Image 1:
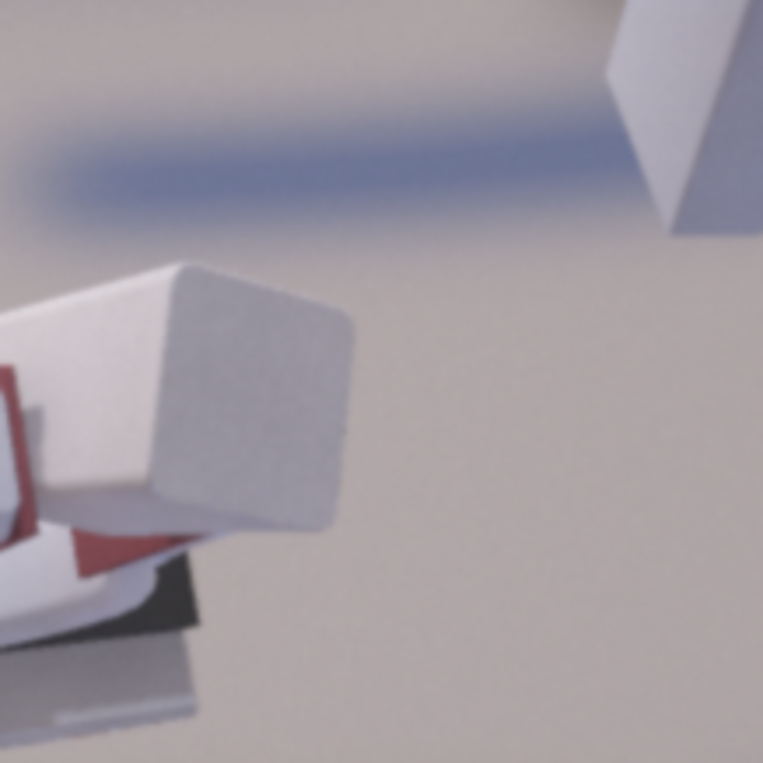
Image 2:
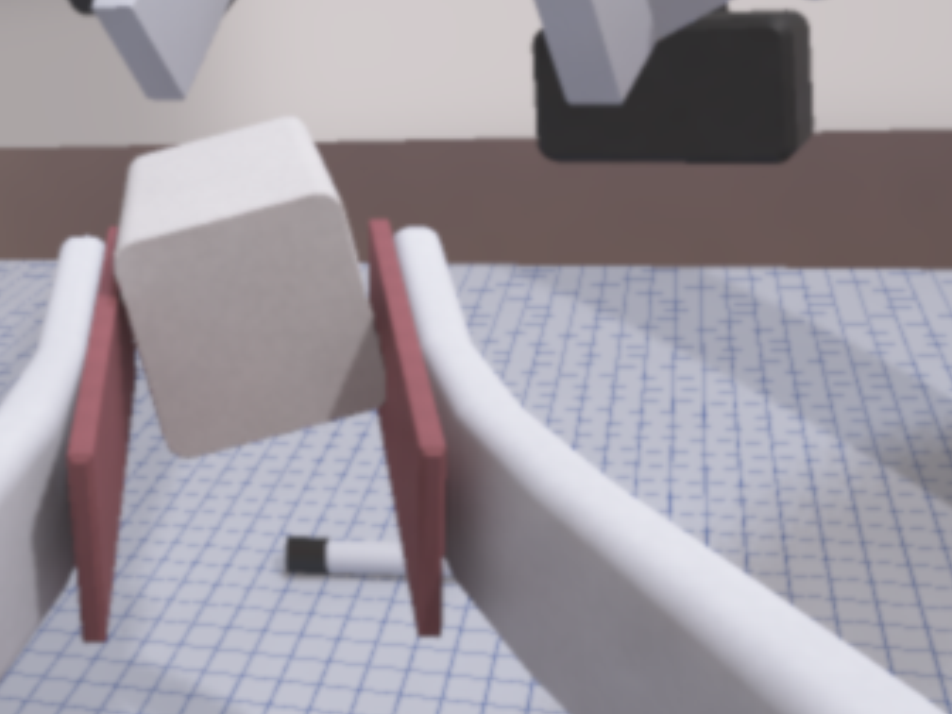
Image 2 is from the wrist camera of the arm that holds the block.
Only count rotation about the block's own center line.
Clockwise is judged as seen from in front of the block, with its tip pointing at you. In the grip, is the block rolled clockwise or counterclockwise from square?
Clockwise

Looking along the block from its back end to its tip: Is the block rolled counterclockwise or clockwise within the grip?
Counterclockwise

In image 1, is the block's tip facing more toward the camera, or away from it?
Toward
